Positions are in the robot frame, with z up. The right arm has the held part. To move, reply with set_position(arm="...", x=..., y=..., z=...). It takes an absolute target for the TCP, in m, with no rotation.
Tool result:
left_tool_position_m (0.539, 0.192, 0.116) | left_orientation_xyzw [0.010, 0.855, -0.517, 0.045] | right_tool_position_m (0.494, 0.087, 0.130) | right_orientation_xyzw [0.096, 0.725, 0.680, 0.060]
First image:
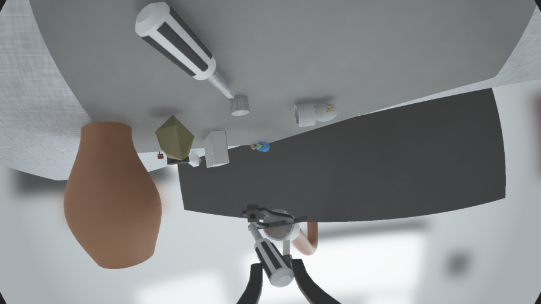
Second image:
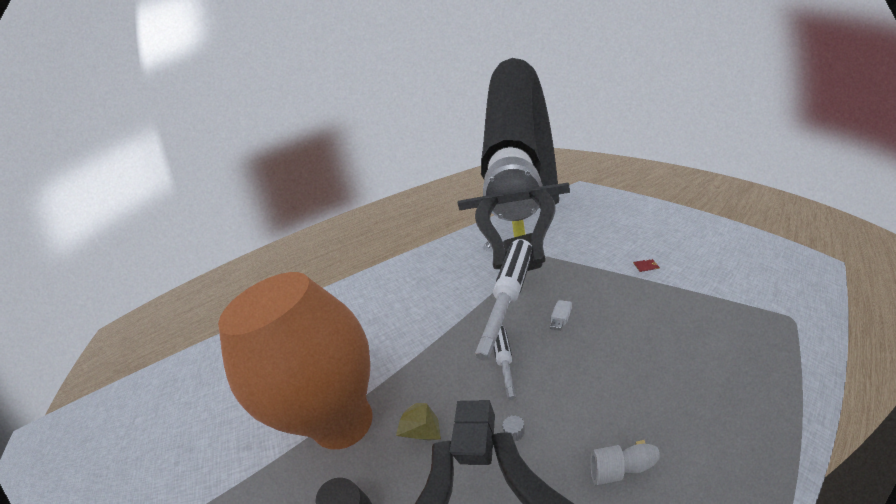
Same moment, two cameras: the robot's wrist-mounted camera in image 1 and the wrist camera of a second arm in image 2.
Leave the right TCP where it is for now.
set_position(arm="right", x=0.494, y=0.087, z=0.130)
